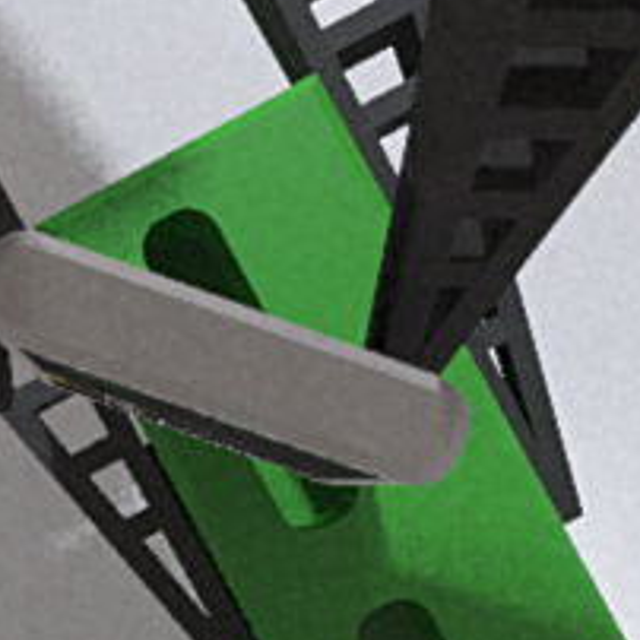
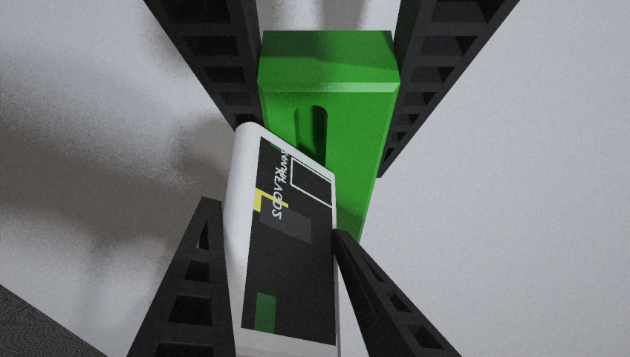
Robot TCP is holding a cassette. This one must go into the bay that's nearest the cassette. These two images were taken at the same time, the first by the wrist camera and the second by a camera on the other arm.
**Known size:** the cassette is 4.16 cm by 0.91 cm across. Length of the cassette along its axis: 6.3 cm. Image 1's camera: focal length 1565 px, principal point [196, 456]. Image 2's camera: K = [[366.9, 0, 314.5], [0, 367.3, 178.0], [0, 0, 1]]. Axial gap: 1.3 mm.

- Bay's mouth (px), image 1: [250, 369]
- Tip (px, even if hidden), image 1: [198, 398]
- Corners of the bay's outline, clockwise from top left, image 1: [129, 235], [202, 195], [370, 503], [298, 543]
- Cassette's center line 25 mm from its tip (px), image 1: [205, 385]
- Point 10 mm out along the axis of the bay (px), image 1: [255, 363]
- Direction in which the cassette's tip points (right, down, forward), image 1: [-0.03, 0.02, 1.00]
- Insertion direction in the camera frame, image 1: [-0.03, 0.02, 1.00]
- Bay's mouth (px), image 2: [311, 150]
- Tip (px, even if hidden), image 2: [289, 153]
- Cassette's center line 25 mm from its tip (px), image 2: [286, 220]
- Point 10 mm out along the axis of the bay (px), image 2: [311, 174]
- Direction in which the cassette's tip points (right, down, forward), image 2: [0.00, -0.84, 0.54]
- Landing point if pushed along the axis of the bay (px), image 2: [289, 150]
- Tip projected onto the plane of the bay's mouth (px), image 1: [198, 398]
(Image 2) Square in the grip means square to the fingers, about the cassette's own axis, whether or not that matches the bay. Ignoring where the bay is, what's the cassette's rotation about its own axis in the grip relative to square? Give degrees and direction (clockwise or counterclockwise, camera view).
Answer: 20° clockwise
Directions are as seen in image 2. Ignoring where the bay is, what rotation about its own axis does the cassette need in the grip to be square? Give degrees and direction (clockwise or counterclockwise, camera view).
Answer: 20° counterclockwise
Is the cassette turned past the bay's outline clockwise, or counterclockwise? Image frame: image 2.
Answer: counterclockwise
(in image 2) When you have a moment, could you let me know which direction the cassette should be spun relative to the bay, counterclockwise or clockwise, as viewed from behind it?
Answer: Clockwise
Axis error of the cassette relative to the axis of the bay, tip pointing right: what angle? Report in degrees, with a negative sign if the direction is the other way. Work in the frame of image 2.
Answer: 0
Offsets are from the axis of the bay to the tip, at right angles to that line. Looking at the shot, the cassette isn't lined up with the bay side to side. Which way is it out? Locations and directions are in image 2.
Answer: Left
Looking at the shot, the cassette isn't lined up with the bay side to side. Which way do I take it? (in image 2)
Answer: Right
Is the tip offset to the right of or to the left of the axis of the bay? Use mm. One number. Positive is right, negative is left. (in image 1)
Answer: -6.3
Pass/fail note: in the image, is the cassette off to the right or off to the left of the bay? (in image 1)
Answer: Off to the left
